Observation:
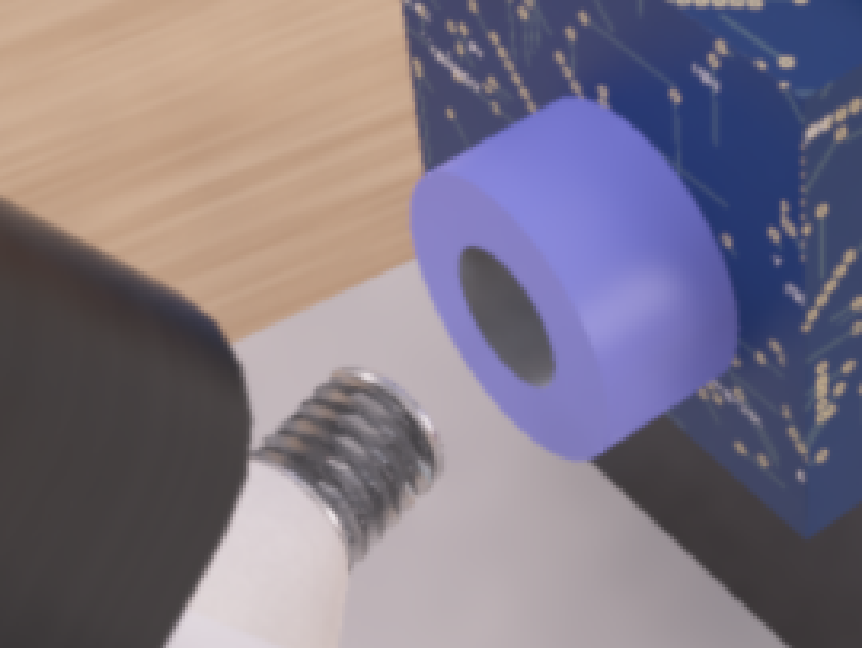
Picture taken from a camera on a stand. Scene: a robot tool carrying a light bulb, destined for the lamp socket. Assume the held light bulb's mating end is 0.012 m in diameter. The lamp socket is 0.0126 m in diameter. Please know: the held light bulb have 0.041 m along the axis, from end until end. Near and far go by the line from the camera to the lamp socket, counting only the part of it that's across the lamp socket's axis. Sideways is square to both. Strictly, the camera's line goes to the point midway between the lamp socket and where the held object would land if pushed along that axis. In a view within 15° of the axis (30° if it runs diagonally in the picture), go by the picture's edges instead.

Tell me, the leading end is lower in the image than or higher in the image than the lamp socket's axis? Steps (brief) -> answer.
Leading end at [388, 423], lamp socket at [505, 317]
Gap along the axis ≈ 11.7 mm
Pushed straight in, it lands at [508, 349]
Its miss has a component of 29.4 px down in the image
Scale that way ≈ 12.71 px/mm
Offset = 29.4 / 12.71 = 2.3 mm
Answer: lower

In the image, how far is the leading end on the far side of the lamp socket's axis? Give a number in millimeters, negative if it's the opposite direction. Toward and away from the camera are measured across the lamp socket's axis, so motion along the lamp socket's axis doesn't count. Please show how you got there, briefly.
Leading end at [388, 423], lamp socket at [505, 317]
Gap along the axis ≈ 11.7 mm
Pushed straight in, it lands at [508, 349]
Its miss has a component of 14.5 px away from the camera
Scale that way ≈ 4.74 px/mm
Offset = 14.5 / 4.74 = 3.1 mm
Answer: +3.1

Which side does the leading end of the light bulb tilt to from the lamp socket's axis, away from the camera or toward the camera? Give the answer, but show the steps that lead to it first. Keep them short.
If it were straight, the light bulb would be seen about 71° from end-on
It's seen about 62° from end-on
Its tail end leans 71 - 62 = 9° toward the camera, so its leading end points away from the camera
Answer: away

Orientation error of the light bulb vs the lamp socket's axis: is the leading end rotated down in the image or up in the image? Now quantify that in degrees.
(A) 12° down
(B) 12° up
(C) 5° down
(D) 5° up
B

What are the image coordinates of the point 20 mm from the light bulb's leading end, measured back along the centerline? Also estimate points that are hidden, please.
[214, 596]

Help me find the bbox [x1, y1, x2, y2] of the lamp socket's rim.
[458, 246, 554, 387]

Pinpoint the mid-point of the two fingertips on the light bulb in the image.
[215, 642]

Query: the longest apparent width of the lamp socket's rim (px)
161 px

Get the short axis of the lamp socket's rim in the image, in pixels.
60 px

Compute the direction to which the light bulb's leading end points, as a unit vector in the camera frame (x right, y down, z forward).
[0.60, -0.53, 0.61]

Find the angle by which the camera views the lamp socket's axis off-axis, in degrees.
68°

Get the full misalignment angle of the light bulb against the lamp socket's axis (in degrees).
15°
